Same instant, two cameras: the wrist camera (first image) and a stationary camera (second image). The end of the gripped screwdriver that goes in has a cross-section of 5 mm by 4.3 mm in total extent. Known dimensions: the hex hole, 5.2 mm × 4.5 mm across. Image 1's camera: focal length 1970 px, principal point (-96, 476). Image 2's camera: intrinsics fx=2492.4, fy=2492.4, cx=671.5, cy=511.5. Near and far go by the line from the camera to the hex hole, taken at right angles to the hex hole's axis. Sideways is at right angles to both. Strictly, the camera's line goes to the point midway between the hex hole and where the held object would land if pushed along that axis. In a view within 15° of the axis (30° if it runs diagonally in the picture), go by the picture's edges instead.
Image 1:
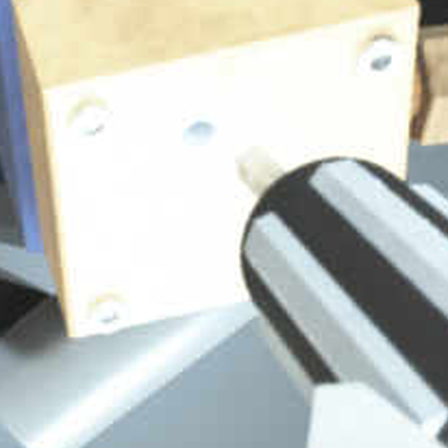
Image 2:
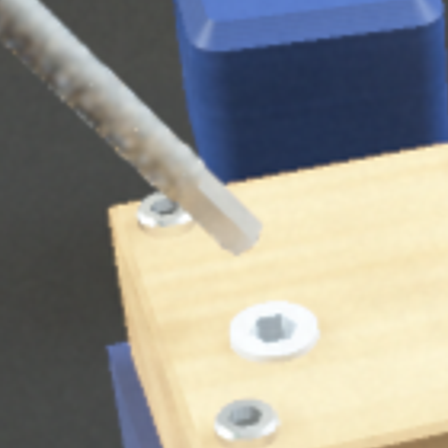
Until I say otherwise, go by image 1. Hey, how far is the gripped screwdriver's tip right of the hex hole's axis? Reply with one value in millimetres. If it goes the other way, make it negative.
4.8
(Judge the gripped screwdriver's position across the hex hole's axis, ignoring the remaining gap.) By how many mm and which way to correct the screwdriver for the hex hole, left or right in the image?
4.8 mm left
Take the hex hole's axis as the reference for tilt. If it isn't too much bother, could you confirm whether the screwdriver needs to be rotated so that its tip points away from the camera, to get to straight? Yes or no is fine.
No
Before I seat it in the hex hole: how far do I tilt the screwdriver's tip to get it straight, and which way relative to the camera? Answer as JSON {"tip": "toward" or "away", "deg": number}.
{"tip": "toward", "deg": 32}
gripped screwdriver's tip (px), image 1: (252, 163)
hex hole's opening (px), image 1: (198, 134)
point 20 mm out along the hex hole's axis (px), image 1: (240, 242)
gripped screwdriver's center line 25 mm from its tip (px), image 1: (293, 208)
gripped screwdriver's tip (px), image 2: (245, 238)
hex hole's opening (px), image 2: (273, 328)
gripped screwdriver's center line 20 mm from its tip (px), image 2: (120, 118)
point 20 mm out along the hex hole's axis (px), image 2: (255, 164)
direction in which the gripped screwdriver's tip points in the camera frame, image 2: [0.47, 0.49, 0.74]
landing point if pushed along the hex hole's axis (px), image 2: (252, 304)
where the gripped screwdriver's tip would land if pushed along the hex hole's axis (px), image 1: (234, 120)
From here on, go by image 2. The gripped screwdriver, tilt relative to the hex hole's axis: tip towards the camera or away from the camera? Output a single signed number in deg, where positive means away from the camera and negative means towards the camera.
9
